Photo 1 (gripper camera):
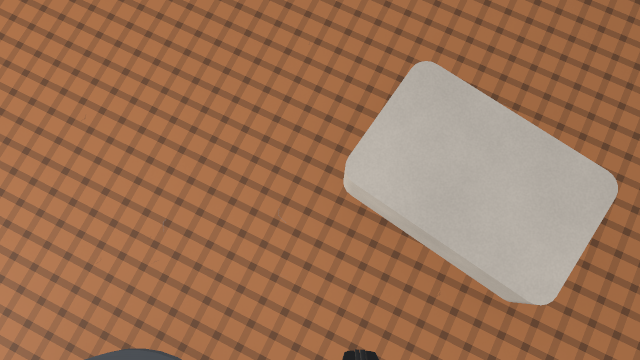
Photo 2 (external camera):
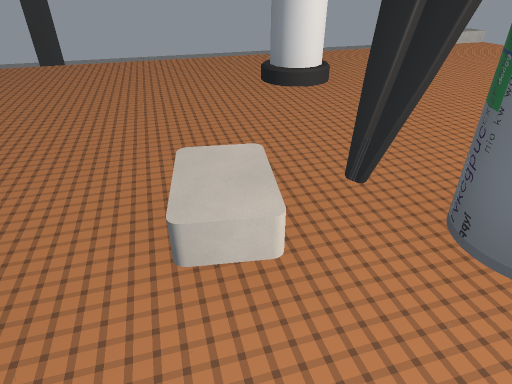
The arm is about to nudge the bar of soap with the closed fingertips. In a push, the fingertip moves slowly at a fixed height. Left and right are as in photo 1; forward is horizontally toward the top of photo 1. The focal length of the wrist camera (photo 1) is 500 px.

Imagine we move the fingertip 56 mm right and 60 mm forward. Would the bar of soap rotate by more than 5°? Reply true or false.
true

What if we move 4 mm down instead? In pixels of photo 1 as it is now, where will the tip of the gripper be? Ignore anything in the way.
[358, 357]
